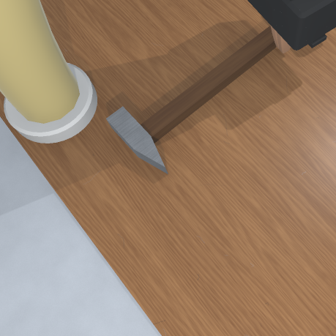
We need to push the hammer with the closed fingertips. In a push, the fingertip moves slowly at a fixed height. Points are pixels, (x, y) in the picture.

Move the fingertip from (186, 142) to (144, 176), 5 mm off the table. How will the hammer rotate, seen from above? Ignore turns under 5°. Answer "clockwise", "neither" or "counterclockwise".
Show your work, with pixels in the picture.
In the picture, it goes mostly left.
The center of mass is at (147, 129).
The push's line passes below the center of mass.
Pushing left, below the center of mass, turns it clockwise.
Answer: clockwise
